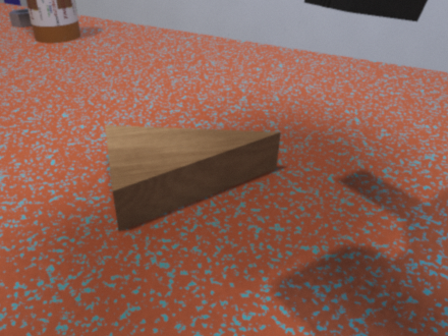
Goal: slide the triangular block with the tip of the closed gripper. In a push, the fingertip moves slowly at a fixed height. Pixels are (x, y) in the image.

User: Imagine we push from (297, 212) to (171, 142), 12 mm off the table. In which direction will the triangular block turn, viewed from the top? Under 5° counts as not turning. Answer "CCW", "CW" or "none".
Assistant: CCW
